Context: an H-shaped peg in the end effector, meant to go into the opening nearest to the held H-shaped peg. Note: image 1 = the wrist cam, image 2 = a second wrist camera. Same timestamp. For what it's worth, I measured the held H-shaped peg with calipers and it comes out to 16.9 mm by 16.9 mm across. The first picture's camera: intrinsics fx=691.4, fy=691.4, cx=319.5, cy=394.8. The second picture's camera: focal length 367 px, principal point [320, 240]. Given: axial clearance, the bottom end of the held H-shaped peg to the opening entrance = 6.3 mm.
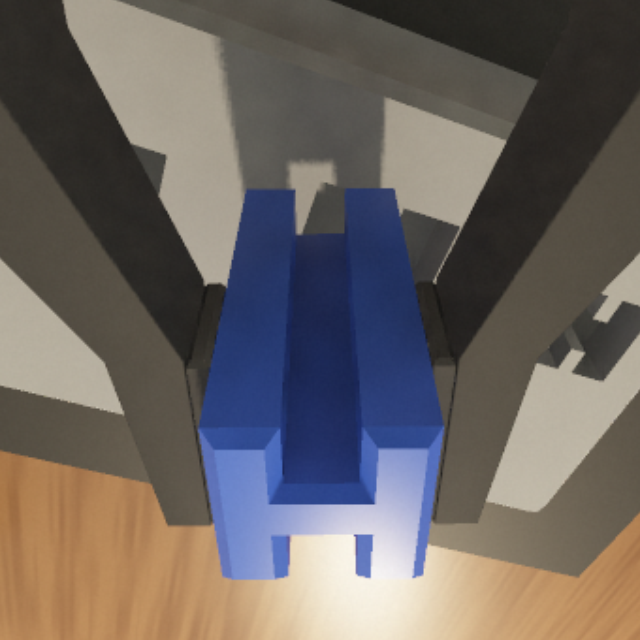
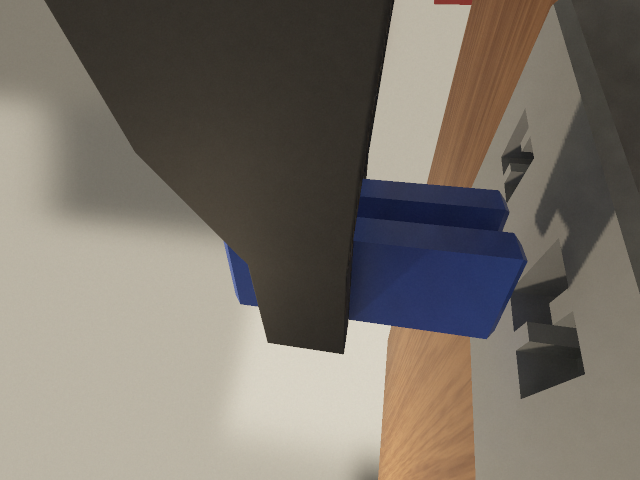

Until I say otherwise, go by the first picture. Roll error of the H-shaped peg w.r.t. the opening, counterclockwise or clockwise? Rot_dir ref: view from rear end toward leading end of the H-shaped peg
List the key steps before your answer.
Across its leading end, its midline runs from [260, 251] to [380, 250]
Matched to the opening, that would run from [263, 233] to [376, 268]
So it's rolled about 19° counterclockwise
Answer: Counterclockwise

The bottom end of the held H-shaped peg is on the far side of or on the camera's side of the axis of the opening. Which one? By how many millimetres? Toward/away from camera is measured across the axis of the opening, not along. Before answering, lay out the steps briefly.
The first picture: leading end at [320, 251], opening at [364, 268]
The second picture: leading end at [500, 264], opening at [538, 323]
Let g be the gap along the axis, d the offset away from the first picture's camera, and s the offset to the right in the first picture
s ≈ -5.6 mm
In the first picture it looks -2.7 mm out along the axis: 0.49 g + 0.87 d + 0.05 s = -2.7
In the second picture it looks 5.6 mm out along the axis: 0.92 g + 0.28 d - 0.28 s = 5.6
Solving: g = 6.3 mm, d = -6.3 mm
Answer: 6.3 mm to the camera's side

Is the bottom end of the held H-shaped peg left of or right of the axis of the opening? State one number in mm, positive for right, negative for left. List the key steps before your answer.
Leading end at [320, 251], opening at [364, 268]
Gap along the axis ≈ 6.3 mm
Pushed straight in, it lands at [320, 228]
Its miss has a component of 41.8 px left
Scale that way ≈ 7.52 px/mm
Offset = 41.8 / 7.52 = 5.6 mm
Answer: -5.6
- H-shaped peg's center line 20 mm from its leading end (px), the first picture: [321, 344]
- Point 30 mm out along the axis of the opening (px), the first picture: [380, 412]
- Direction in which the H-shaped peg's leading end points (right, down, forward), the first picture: [0.00, -0.64, 0.77]
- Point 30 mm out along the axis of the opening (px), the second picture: [346, 297]
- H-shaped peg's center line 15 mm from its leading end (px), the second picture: [404, 253]
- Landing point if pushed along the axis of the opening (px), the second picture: [542, 269]

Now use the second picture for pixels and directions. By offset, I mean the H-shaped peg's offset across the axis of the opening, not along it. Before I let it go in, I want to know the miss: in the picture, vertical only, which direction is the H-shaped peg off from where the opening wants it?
Up

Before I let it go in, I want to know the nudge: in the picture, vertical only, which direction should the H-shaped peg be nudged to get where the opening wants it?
Down
